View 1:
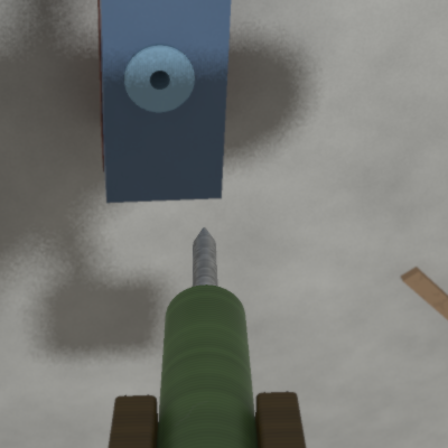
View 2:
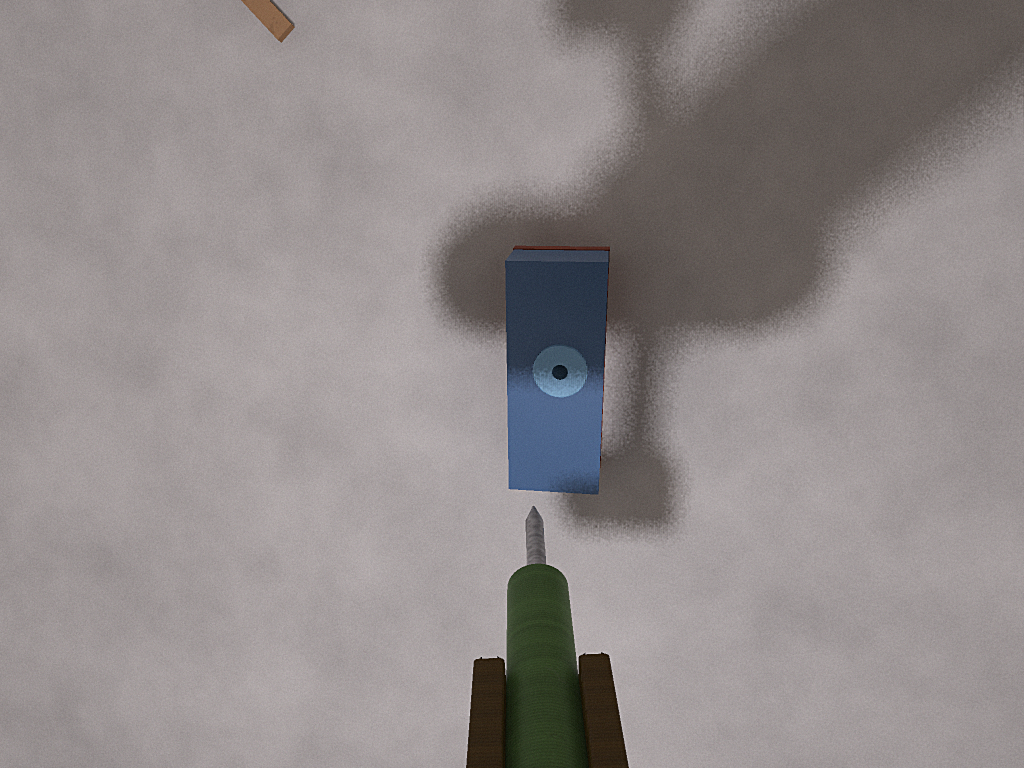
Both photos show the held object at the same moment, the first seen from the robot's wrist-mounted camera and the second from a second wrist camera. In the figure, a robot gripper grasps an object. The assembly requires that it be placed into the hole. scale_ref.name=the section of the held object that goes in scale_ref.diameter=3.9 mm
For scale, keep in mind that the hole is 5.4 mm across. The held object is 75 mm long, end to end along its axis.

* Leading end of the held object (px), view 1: (204, 228)
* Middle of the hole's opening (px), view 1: (159, 80)
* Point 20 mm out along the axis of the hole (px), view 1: (167, 107)
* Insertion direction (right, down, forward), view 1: [-0.18, -0.45, 0.88]
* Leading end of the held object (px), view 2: (533, 506)
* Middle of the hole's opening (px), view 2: (559, 372)
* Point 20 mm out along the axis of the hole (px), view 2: (555, 394)
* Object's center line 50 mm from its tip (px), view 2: (542, 689)
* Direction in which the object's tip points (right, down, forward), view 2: [0.00, -0.39, 0.92]
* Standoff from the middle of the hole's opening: 8.2 cm
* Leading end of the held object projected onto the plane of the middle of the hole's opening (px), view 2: (559, 377)
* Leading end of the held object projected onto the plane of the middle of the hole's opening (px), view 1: (160, 73)

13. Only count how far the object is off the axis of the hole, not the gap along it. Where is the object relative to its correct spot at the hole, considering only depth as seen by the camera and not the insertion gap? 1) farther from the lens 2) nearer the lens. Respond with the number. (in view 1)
2

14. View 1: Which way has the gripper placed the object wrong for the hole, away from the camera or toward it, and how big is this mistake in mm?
Toward the camera, 2 mm.

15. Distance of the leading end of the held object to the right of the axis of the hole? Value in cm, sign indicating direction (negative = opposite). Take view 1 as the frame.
0.1

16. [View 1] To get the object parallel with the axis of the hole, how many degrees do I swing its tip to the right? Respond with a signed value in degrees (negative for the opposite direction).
-7

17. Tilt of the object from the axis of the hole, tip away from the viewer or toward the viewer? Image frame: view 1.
Away

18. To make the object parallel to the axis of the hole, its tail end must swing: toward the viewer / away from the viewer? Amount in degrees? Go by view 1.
Away, 4°
